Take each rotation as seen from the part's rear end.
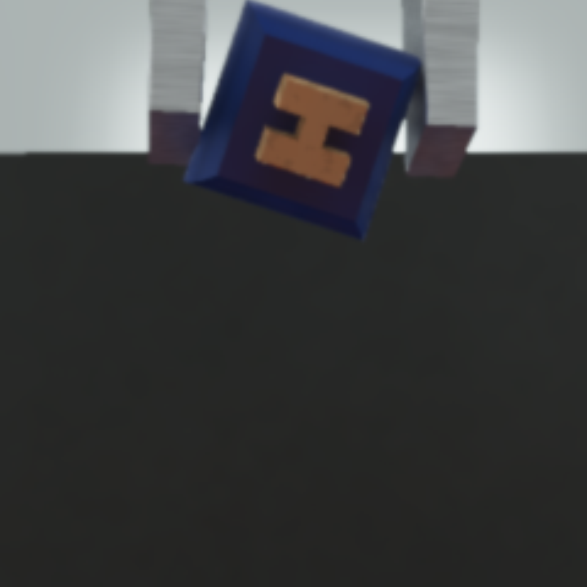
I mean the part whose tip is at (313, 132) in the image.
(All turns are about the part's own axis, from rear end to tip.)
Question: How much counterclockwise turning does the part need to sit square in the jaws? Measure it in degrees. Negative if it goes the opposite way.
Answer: -16

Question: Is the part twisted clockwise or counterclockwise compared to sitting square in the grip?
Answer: counterclockwise
